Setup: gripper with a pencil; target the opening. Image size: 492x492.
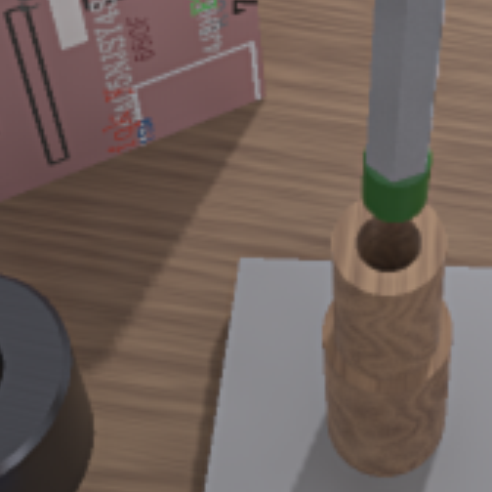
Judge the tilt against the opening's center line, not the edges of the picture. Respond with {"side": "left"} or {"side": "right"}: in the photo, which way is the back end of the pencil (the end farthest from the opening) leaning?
{"side": "right"}

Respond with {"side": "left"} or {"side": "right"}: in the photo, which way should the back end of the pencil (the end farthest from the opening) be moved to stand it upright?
{"side": "left"}

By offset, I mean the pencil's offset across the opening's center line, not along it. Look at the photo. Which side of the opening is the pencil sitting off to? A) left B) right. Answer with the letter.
B
